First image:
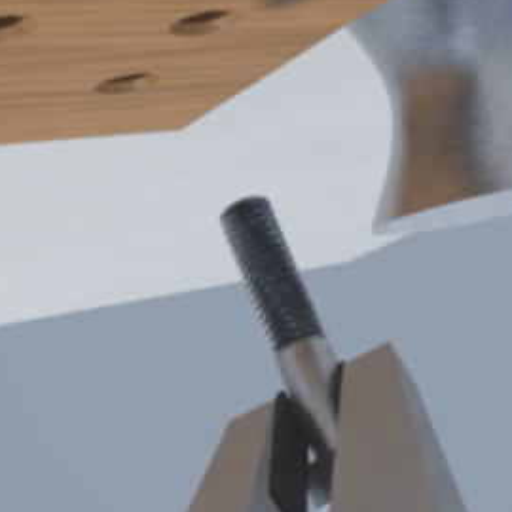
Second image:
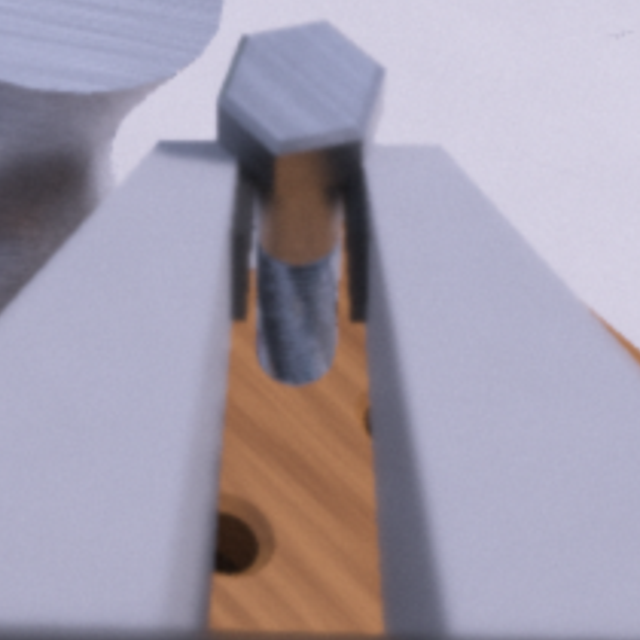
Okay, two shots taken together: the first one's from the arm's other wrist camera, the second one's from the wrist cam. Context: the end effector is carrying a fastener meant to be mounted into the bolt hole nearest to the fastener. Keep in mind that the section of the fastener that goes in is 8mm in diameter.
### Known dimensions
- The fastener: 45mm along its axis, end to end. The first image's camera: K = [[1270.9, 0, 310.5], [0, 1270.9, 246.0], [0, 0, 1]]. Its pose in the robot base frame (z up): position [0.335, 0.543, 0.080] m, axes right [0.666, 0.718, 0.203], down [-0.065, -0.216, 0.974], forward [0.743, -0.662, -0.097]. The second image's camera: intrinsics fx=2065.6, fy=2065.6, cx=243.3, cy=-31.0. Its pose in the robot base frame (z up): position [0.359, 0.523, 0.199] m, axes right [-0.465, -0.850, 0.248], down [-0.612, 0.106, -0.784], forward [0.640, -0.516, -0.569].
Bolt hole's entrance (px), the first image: (206, 23)
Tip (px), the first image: (243, 209)
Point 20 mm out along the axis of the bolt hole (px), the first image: (233, 157)
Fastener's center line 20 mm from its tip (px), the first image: (294, 331)
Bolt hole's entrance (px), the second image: (224, 534)
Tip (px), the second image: (295, 352)
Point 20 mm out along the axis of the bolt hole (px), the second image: (273, 408)
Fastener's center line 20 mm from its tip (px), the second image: (297, 245)
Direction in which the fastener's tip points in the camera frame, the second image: [0.01, 0.63, 0.77]
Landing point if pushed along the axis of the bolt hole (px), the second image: (227, 528)
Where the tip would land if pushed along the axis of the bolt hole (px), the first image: (206, 25)

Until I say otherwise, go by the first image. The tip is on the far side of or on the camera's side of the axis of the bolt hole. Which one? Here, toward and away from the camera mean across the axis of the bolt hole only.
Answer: Far side

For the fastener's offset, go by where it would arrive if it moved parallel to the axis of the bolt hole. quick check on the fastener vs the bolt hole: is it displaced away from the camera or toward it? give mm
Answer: away from the camera, 1 mm

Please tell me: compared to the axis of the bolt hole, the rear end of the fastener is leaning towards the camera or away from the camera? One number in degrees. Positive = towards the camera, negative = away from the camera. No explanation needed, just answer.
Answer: 18.5

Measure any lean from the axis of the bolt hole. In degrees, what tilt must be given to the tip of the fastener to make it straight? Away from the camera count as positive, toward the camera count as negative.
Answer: -18.5°

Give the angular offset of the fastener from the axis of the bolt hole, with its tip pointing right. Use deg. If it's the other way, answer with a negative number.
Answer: -9.8
